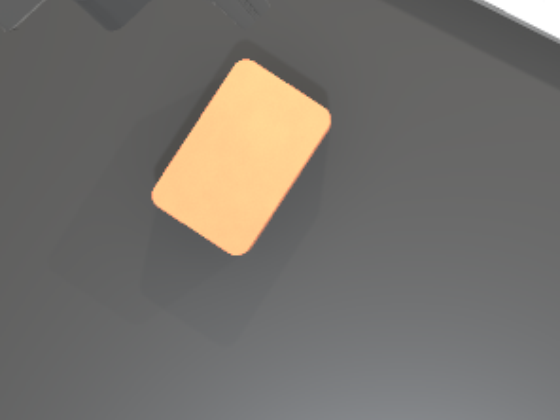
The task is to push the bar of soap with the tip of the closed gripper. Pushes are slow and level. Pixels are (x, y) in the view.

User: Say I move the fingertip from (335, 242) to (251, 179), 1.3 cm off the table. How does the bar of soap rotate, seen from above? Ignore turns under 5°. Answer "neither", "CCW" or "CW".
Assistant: CW
